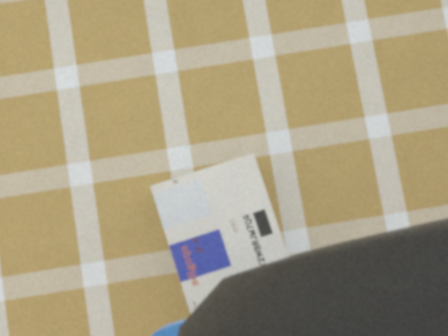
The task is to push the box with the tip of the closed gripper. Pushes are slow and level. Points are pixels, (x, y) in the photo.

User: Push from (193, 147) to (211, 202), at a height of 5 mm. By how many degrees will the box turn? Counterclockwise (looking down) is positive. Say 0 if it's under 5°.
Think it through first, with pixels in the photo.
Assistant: In the photo, it goes mostly down.
The center of mass is at (224, 240).
The push's line passes through the center of mass.
Pushing down, through the center of mass, slides it with almost no turn.
Answer: 0
